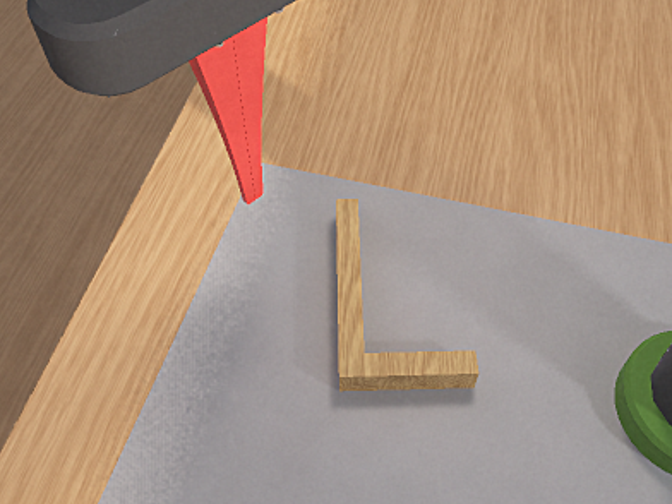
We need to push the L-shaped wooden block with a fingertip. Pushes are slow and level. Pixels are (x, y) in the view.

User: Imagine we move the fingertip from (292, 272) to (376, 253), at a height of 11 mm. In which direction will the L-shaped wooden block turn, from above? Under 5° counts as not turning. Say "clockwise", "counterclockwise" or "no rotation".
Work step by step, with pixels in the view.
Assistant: In the view, it goes mostly right.
The center of mass is at (371, 314).
The push's line passes above the center of mass.
Pushing right, above the center of mass, turns it clockwise.
Answer: clockwise
